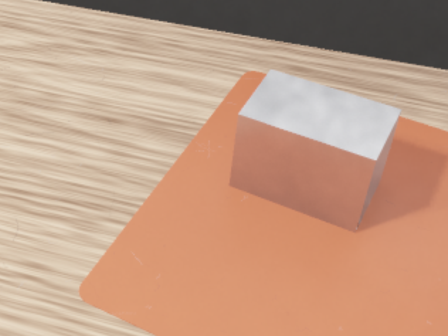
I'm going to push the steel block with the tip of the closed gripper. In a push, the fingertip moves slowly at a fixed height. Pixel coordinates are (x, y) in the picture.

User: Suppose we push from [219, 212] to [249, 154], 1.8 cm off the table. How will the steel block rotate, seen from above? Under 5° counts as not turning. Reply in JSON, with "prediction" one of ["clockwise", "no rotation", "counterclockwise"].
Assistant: {"prediction": "clockwise"}
